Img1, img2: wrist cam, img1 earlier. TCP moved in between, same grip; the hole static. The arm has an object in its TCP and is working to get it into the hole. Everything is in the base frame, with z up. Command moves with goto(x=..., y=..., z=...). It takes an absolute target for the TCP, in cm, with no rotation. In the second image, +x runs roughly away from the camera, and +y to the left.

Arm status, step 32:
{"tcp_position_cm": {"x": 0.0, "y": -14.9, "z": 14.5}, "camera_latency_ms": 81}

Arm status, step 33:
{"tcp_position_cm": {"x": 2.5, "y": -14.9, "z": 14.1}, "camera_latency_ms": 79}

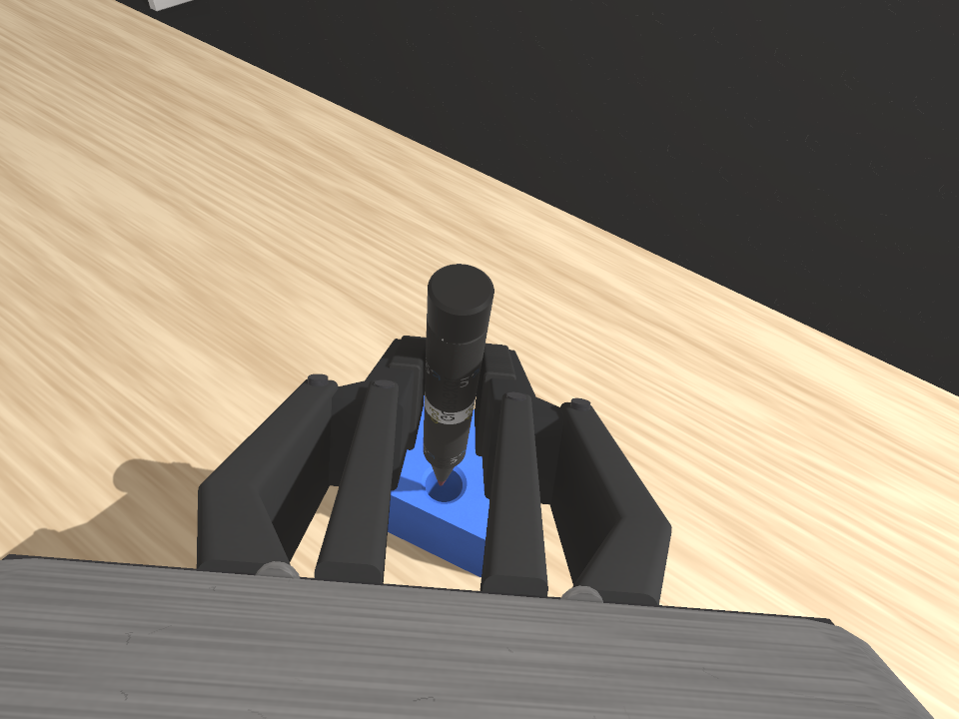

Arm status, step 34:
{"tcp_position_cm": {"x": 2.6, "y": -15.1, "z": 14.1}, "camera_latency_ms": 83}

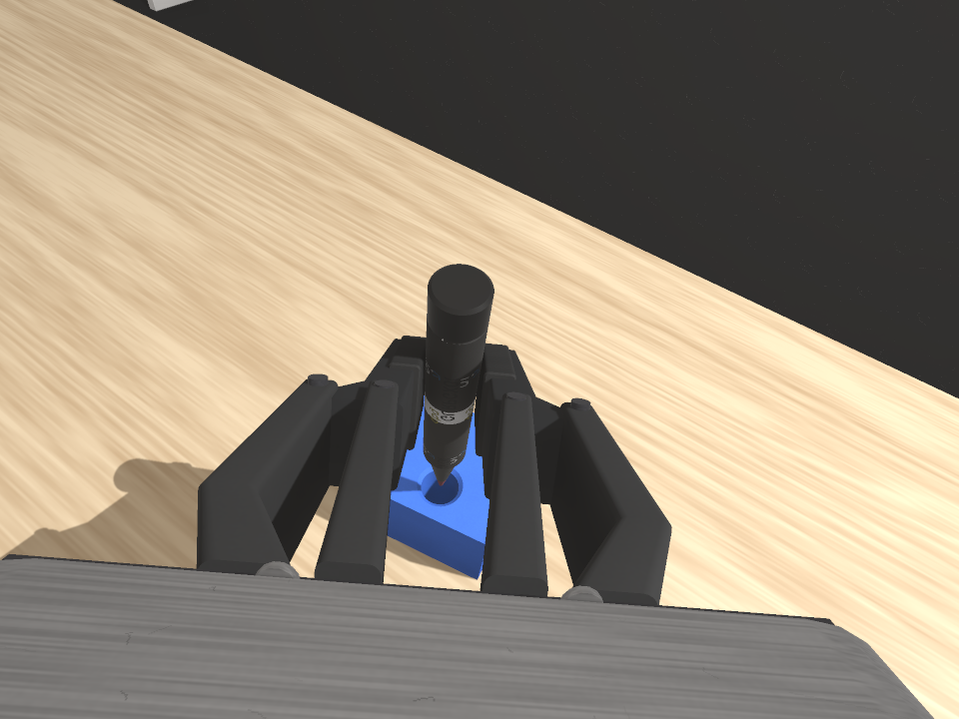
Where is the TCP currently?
{"x": 2.6, "y": -15.1, "z": 14.1}

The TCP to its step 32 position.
goto(x=0.0, y=-14.9, z=14.5)

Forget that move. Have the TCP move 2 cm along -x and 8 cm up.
goto(x=0.6, y=-15.1, z=22.1)
